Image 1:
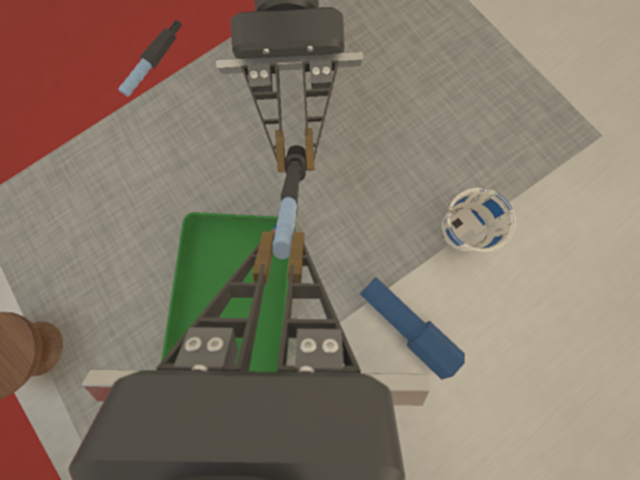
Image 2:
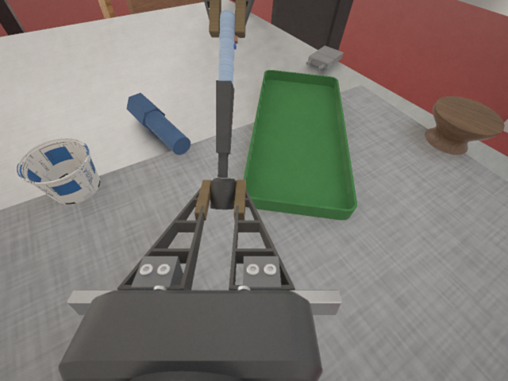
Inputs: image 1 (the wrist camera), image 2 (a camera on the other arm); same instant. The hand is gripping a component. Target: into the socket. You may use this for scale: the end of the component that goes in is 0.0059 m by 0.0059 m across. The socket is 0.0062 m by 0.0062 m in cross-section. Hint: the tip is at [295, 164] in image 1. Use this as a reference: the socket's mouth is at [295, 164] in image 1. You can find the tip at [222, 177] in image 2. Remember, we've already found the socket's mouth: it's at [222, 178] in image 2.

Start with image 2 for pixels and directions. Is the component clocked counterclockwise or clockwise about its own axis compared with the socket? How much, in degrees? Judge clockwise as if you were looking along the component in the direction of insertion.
Can't tell exactly from this view: probably between 7° clockwise and 27° counterclockwise. I'd look again from closer, or from another side.
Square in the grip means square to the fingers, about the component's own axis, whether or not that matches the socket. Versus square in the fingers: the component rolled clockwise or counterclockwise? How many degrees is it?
Unclear from this view: somewhere between 9° clockwise and 25° counterclockwise. A closer look or another angle would help.
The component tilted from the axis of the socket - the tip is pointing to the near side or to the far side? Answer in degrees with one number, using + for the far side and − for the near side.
0
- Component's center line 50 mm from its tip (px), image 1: [290, 196]
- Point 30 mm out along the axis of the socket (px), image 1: [292, 182]
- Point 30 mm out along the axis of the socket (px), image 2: [223, 134]
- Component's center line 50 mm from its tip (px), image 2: [225, 103]
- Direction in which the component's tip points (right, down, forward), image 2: [-0.04, 1.00, 0.06]
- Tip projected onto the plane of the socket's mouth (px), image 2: [222, 178]
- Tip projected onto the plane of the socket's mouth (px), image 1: [295, 164]
